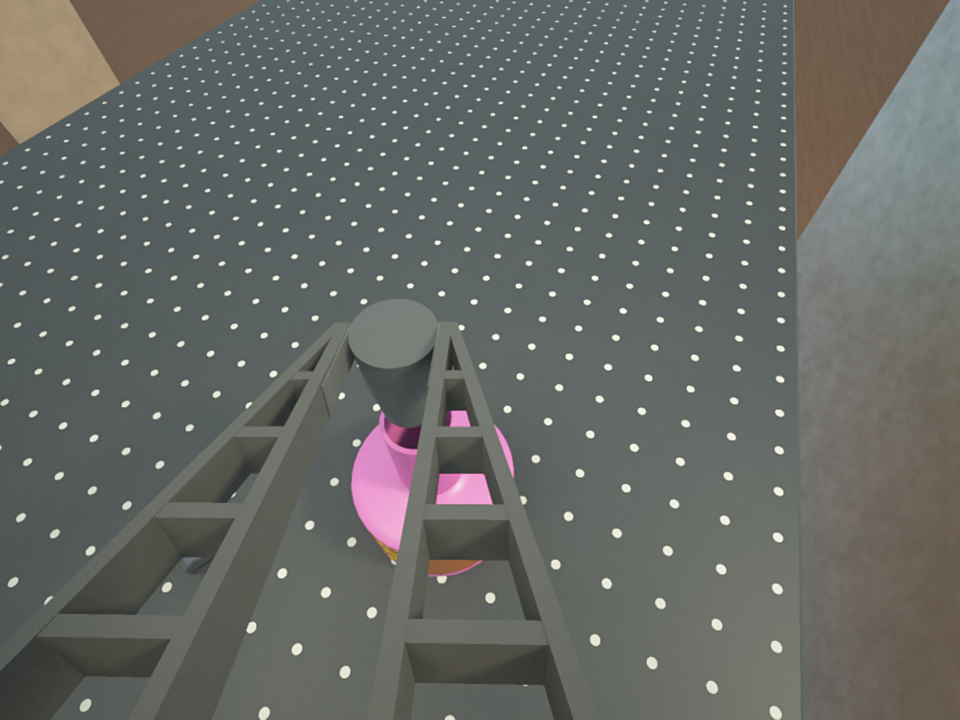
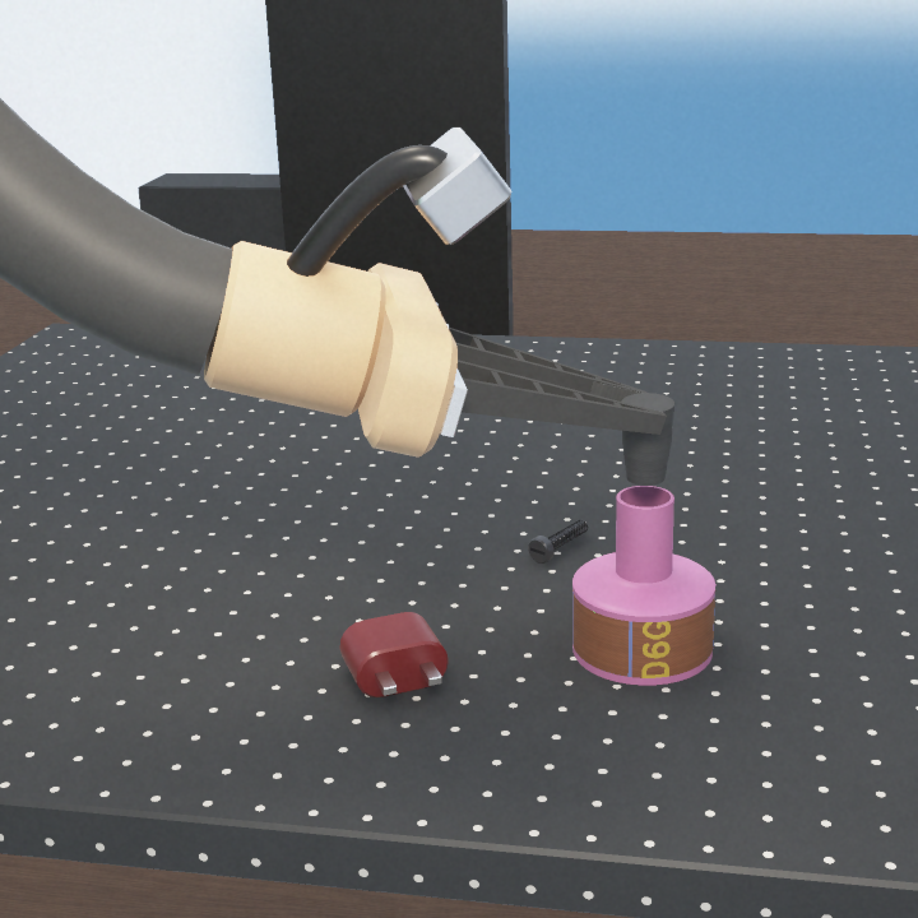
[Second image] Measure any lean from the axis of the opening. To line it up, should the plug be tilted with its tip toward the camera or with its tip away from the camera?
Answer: Tilt it 2° with its tip toward the camera.
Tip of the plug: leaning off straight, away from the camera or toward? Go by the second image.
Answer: Away
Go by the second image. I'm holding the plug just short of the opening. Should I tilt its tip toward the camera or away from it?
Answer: Toward the camera.
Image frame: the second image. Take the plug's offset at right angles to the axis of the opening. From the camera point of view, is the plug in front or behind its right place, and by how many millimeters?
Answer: Behind, 2 mm
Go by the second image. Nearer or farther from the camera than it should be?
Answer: farther
